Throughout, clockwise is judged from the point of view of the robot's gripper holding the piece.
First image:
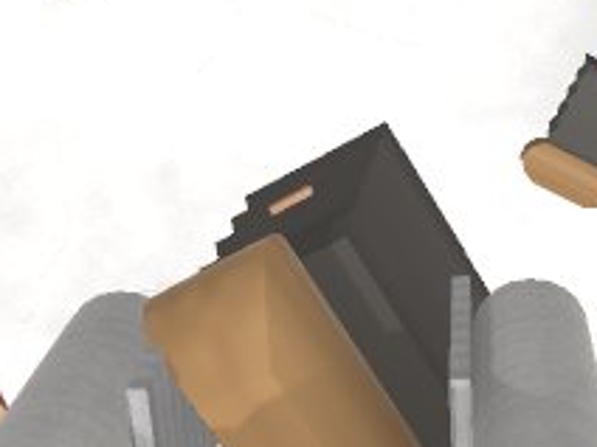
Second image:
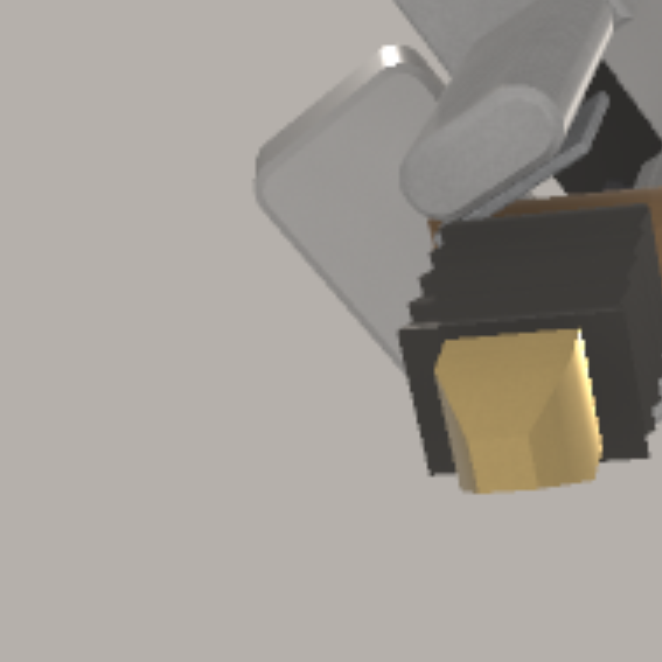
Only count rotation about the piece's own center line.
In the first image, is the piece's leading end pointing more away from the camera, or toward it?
away
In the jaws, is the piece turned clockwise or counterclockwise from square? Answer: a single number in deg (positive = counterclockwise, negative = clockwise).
+28
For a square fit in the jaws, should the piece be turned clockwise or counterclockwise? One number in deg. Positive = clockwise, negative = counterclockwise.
+28
